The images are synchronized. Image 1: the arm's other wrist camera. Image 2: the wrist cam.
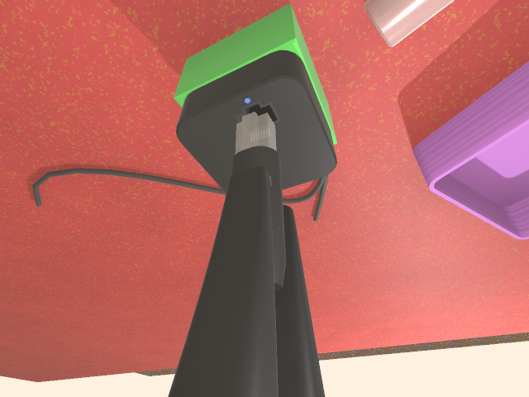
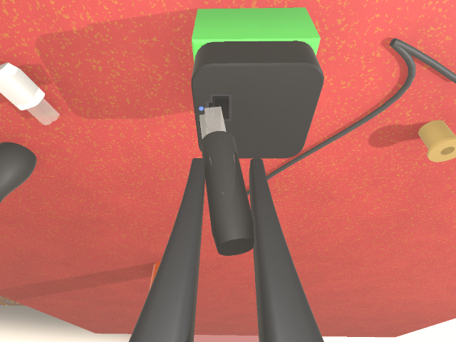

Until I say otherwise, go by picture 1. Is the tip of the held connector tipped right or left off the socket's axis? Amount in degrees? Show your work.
Tip at (255, 124)
10 mm back along its center line: (256, 146)
If it were straight, that would be at (255, 143)
The difference has a component of 0.8 px right
At about 3.08 px/mm, that's 0.8 / 3.08 = 0.3 mm
Its rear end leans asin(0.3 / 10) = 2° that way, so its tip points left
So: 2° left
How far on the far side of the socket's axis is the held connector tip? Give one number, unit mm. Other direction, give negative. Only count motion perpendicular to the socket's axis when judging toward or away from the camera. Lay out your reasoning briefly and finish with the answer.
Picture 1: tip at (255, 124), socket at (258, 118)
Picture 2: tip at (213, 117), socket at (221, 108)
Let g be the gap along the axis, d the offset away from picture 1's camera, and s the offset to the right in picture 1
s ≈ -0.9 mm
In picture 1 it looks 1.8 mm out along the axis: 0.59 g + 0.81 d + 0.01 s = 1.8
In picture 2 it looks -3.2 mm across the axis (right is positive): 0.9 d + 0.43 s = -3.2
Solving: g = 7.4 mm, d = -3.1 mm
So: -3.1
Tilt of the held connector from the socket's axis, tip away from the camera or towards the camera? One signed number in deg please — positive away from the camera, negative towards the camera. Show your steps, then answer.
If it were straight, the held connector would be seen about 37° from end-on
It's seen about 46° from end-on
Its rear end leans 46 - 37 = 9° away from the camera, so its tip points towards the camera
So: -9
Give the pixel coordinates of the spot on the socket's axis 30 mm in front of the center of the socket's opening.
(257, 178)
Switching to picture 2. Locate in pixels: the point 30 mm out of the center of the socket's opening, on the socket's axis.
(219, 159)
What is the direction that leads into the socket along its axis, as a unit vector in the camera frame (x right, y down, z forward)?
[0.02, -0.77, 0.64]
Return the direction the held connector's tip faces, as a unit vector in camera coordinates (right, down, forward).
[-0.14, -0.79, 0.59]
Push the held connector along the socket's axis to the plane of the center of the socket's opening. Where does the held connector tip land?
(213, 106)
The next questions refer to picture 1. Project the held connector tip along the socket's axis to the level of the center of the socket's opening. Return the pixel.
(256, 111)
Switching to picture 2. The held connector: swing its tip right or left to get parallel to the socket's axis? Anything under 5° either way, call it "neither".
Right
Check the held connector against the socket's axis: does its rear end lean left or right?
Right
